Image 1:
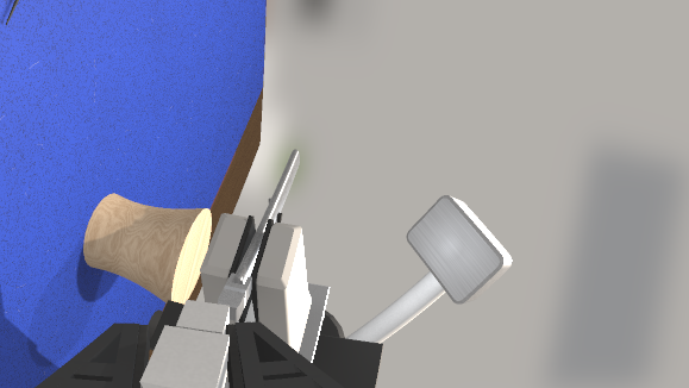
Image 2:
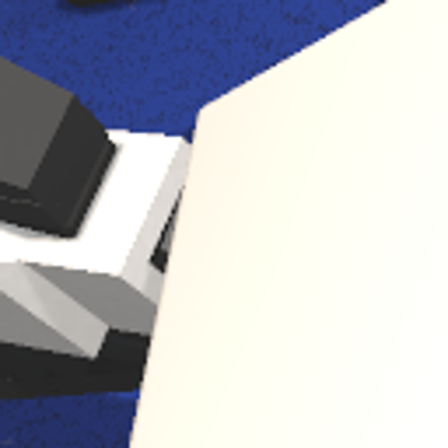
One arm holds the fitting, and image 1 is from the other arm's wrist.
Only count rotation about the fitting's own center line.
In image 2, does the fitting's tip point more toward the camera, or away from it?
away

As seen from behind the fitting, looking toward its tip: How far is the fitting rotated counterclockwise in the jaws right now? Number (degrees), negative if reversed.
0
